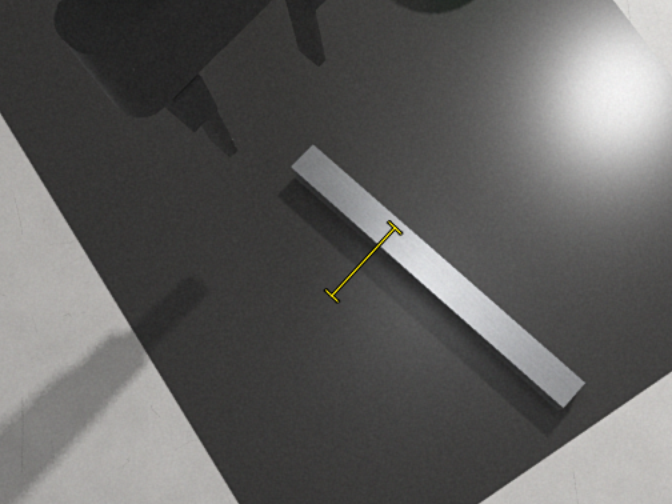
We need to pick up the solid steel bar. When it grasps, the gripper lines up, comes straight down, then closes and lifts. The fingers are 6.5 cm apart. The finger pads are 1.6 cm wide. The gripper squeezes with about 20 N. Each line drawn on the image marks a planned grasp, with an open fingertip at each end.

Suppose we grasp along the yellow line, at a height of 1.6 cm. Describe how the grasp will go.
A finger hits the solid steel bar on the way in.
